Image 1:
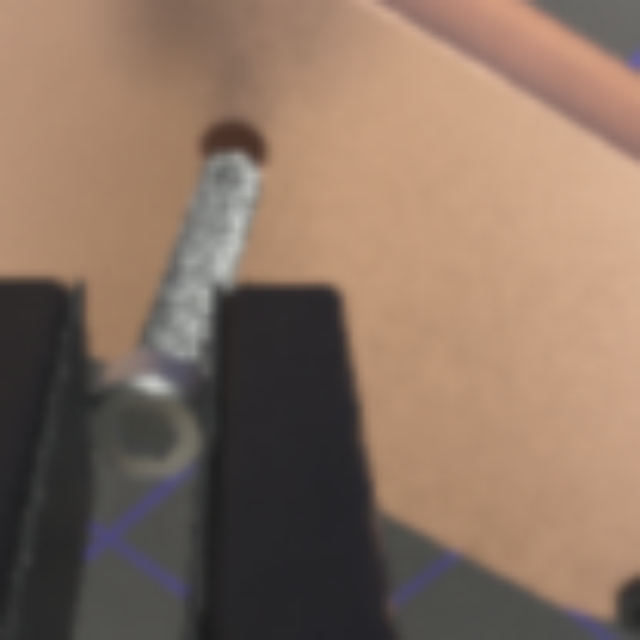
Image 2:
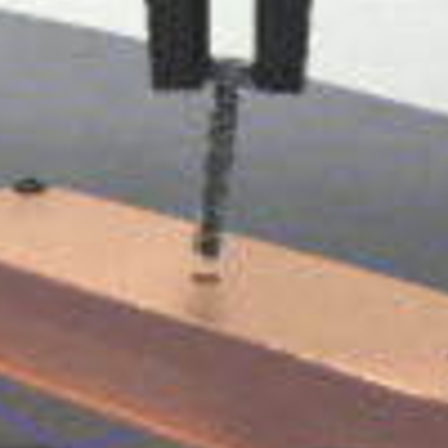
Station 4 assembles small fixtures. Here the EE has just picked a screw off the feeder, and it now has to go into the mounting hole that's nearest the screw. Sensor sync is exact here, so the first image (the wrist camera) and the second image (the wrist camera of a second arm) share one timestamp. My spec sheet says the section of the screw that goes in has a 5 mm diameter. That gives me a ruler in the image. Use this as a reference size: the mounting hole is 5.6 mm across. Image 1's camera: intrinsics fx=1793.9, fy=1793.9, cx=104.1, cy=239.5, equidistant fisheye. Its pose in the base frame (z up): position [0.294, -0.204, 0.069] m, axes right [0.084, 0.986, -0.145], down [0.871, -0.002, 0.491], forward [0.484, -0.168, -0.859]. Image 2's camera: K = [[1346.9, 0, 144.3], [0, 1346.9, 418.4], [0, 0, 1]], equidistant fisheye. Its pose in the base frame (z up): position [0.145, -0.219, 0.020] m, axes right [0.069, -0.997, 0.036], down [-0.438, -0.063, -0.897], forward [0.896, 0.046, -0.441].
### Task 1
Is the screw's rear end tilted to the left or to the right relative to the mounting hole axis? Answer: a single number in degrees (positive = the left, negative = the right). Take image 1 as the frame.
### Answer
+4
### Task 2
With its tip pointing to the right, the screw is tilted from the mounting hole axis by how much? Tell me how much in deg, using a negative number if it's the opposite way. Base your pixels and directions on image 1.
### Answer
+4
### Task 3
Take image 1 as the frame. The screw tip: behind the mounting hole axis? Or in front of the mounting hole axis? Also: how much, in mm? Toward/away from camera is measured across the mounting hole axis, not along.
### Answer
behind, 0.6 mm
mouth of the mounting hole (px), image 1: (232, 152)
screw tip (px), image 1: (231, 180)
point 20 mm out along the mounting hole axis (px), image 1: (208, 281)
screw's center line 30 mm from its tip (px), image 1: (156, 400)
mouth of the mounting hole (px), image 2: (205, 278)
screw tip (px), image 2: (205, 256)
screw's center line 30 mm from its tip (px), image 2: (228, 81)
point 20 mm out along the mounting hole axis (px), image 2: (211, 163)
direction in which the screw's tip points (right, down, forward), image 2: [-0.11, 0.89, 0.44]
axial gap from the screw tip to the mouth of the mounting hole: 3.7 mm
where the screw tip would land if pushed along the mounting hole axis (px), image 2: (204, 277)
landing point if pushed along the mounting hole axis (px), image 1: (235, 159)
